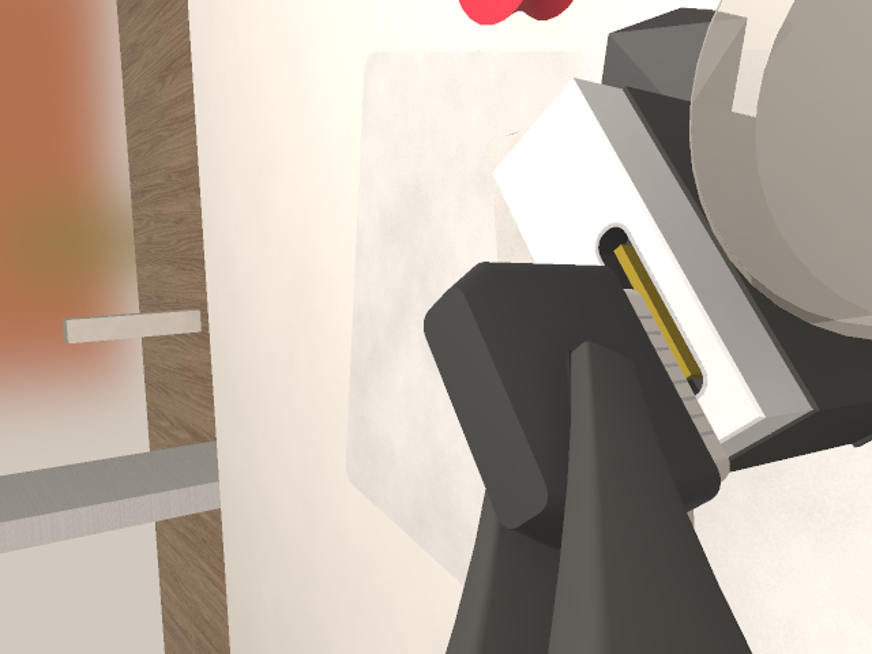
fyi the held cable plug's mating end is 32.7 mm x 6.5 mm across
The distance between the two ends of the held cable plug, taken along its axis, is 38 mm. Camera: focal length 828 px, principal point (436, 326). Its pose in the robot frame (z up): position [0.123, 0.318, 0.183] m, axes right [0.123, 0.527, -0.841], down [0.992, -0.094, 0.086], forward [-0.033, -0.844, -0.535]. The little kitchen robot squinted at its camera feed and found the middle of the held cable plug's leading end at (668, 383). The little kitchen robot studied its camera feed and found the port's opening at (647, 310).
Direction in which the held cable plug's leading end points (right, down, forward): [0.79, -0.03, 0.62]

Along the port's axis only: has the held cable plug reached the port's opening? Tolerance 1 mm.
No
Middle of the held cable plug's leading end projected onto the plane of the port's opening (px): (705, 379)

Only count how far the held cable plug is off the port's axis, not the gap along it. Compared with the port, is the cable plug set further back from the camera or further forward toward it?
Further forward

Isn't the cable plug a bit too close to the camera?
Yes

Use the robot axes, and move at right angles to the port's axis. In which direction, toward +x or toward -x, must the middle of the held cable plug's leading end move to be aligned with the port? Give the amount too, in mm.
-x, 12.1 mm

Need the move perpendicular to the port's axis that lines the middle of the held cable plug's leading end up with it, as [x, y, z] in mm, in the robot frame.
[-12.1, -9.7, 0.4]

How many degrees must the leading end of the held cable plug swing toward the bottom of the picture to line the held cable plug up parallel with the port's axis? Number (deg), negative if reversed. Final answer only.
0.0

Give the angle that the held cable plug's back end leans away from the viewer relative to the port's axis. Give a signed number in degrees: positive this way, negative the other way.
0.0

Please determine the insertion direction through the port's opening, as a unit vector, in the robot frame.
[0.05, -0.10, -0.99]
